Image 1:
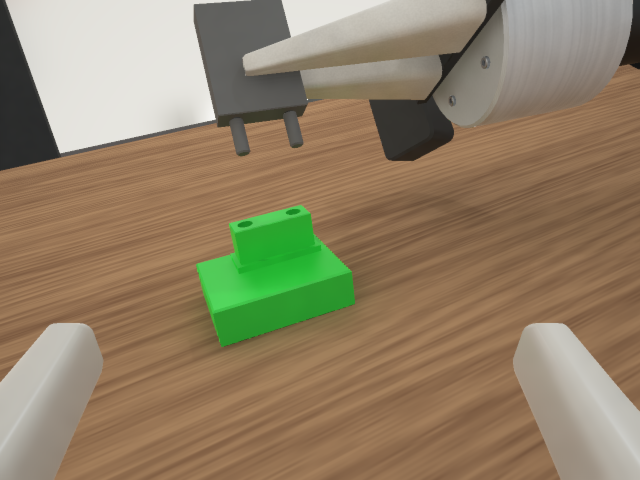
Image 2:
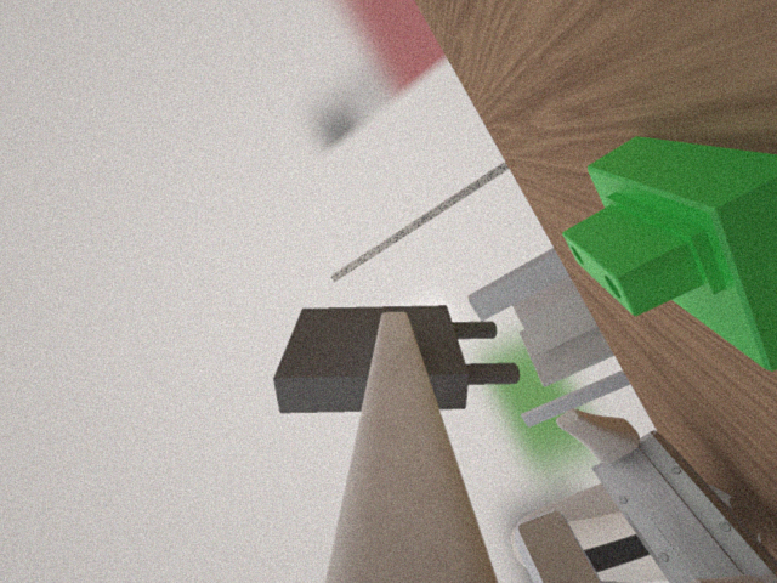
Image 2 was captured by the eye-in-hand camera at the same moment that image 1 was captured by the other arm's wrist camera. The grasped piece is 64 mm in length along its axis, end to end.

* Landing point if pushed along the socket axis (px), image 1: x=282, y=221
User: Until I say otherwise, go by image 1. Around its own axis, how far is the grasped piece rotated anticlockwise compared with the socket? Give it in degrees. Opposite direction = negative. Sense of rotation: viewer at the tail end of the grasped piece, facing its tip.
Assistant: -1
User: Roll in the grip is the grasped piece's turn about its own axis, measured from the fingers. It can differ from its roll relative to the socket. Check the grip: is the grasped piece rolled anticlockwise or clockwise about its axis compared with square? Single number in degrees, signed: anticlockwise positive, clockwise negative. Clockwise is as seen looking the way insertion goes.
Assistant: 7
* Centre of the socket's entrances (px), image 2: x=593, y=269
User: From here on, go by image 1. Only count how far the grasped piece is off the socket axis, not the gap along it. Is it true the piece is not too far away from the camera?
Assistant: Yes
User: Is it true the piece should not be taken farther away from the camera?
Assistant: No
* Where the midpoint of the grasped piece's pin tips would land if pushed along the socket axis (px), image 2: x=610, y=297
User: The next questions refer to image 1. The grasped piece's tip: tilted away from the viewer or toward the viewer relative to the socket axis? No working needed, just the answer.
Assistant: Toward
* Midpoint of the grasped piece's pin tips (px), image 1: x=270, y=150
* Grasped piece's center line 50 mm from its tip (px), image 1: x=244, y=38
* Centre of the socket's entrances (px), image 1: x=269, y=217
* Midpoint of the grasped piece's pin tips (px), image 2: x=505, y=349
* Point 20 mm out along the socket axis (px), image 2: x=526, y=304
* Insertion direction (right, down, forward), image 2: [0.82, -0.50, -0.29]
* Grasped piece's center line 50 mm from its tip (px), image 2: x=337, y=353
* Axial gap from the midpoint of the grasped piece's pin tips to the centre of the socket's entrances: 31.8 mm
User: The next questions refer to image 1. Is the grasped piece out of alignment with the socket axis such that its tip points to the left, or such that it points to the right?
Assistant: Right
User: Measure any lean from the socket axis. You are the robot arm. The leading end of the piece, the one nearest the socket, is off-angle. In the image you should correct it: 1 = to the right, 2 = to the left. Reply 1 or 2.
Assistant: 2
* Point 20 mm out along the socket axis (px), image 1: x=261, y=175
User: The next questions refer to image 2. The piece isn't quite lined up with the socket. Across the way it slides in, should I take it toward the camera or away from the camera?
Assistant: toward
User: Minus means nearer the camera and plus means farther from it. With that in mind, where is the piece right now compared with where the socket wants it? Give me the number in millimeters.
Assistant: +1.3 mm
